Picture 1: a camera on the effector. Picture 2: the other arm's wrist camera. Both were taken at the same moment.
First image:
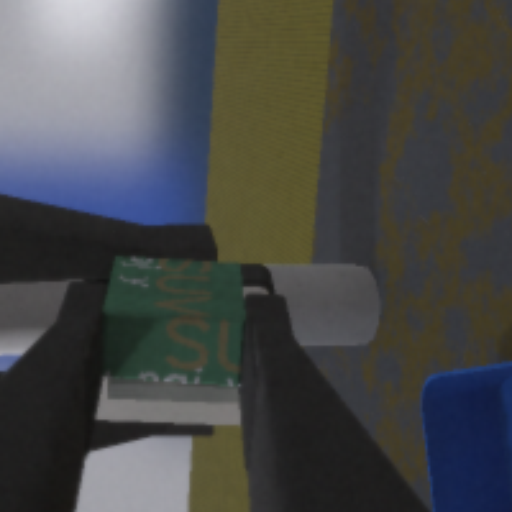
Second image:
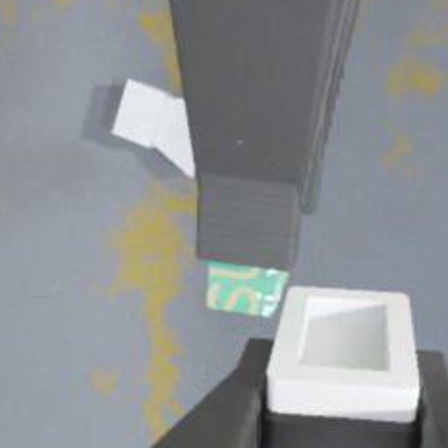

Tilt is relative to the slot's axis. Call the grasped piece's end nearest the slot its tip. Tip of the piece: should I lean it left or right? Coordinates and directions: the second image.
Right.

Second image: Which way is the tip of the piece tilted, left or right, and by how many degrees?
Left, 4 degrees

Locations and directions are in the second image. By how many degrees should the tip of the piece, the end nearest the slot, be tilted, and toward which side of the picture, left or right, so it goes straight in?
4° to the right

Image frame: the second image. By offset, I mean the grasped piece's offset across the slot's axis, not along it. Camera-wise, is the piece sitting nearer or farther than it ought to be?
farther

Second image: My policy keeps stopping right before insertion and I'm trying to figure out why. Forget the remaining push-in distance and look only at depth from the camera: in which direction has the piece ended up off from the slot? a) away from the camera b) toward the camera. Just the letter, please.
a

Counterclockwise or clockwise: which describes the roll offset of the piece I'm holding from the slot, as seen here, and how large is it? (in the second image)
Clockwise, 2°.

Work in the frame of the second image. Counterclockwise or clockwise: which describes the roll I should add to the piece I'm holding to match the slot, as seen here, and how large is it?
Counterclockwise, 2°.

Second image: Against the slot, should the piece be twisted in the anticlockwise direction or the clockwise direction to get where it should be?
anticlockwise

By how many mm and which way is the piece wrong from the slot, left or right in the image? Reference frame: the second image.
23.9 mm left
